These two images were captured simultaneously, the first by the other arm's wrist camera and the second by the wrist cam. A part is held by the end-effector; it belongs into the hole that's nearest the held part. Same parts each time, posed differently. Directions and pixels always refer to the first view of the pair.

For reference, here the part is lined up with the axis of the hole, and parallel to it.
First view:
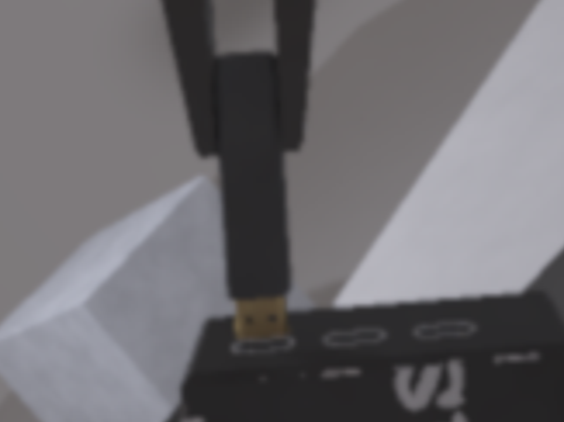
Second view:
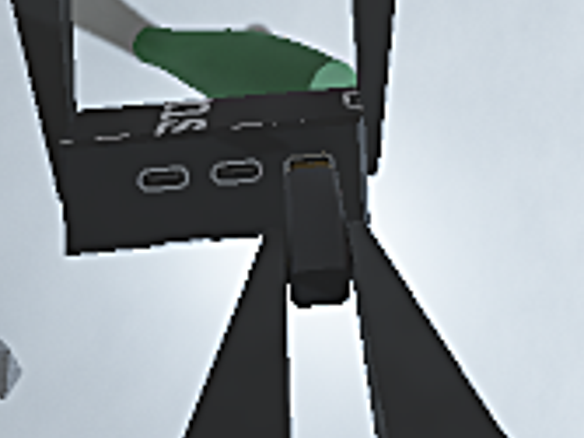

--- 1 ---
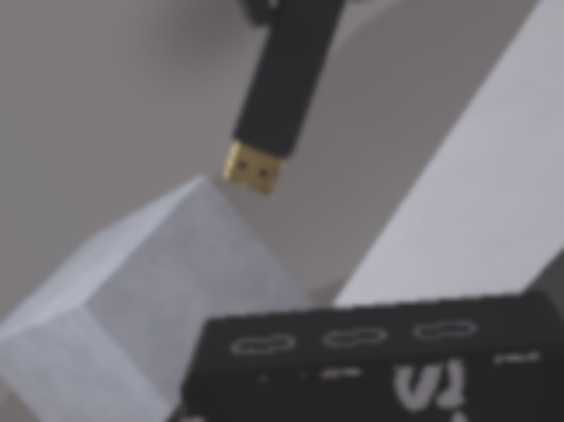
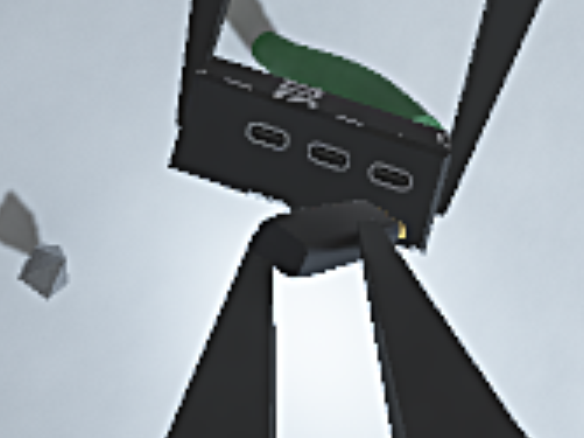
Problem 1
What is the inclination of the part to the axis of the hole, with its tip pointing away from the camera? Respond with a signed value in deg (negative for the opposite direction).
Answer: 9.5
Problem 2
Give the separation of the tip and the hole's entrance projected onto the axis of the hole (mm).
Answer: 25.5 mm
